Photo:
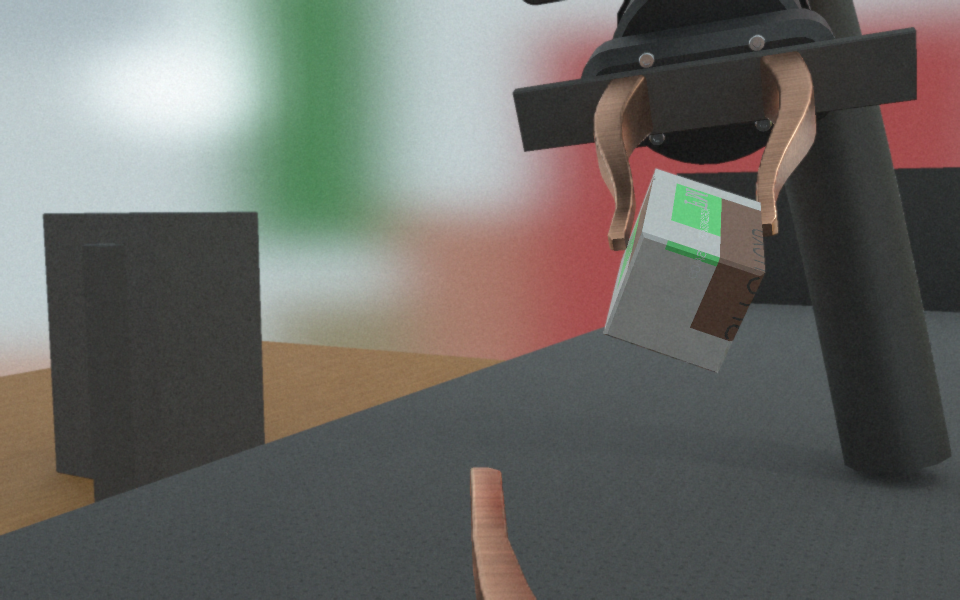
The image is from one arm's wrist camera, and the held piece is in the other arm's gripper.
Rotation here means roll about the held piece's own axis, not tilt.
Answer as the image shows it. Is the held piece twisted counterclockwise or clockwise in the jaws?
Clockwise

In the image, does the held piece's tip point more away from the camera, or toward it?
Toward
